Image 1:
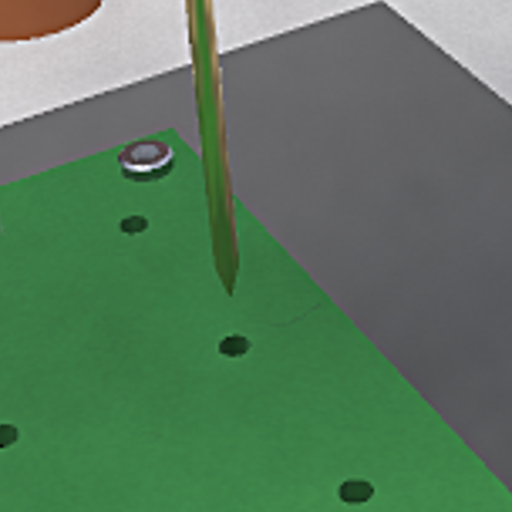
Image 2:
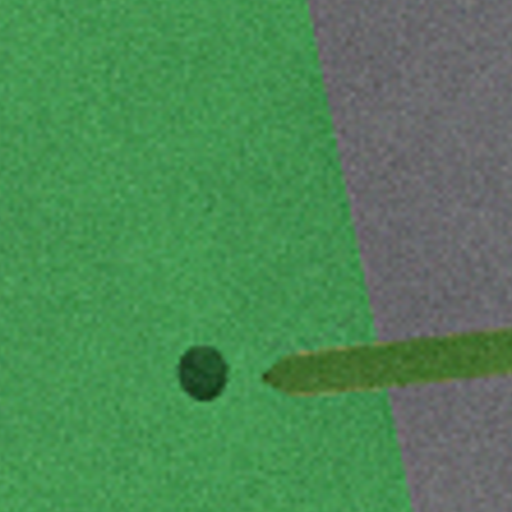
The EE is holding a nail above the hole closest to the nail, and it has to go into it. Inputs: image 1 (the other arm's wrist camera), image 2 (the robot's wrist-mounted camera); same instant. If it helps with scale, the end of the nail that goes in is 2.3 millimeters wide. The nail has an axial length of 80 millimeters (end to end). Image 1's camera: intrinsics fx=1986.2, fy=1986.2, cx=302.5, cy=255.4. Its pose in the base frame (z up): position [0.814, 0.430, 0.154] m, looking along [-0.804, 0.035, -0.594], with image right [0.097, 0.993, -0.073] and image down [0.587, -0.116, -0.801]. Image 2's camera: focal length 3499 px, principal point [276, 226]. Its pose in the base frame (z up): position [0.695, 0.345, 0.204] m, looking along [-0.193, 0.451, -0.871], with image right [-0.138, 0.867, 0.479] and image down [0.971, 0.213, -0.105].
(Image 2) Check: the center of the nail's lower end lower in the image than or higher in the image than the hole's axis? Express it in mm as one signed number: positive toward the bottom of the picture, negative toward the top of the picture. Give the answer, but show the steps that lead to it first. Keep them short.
Tip at [262, 378], hole at [203, 373]
Gap along the axis ≈ 6.7 mm
Pushed straight in, it lands at [204, 386]
Its miss has a component of 13.7 px toward the bottom of the picture
Scale that way ≈ 18.46 px/mm
Offset = 13.7 / 18.46 = 0.7 mm
Answer: 0.7
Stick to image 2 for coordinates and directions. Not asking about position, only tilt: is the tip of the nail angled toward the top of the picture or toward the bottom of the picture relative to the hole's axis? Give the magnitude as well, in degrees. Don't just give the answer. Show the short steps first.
Tip at [262, 378]
20 mm back along its center line: [466, 355]
If it were straight, that would be at [462, 350]
The difference has a component of 5.8 px toward the bottom of the picture
At about 21.04 px/mm, that's 5.8 / 21.04 = 0.3 mm
Its back end leans asin(0.3 / 20) = 1° that way, so its tip points toward the top of the picture
Answer: 1° up
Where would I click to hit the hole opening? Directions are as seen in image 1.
[234, 345]
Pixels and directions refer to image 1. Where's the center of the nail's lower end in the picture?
[230, 294]
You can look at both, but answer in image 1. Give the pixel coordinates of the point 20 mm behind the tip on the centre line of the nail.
[210, 113]
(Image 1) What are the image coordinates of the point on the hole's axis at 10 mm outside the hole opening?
[224, 261]
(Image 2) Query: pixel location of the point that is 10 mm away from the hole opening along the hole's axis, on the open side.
[292, 359]
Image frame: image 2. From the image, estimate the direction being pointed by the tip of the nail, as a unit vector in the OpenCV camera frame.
[-0.49, 0.09, 0.87]
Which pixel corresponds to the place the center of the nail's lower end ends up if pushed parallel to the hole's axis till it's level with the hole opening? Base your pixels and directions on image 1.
[236, 350]
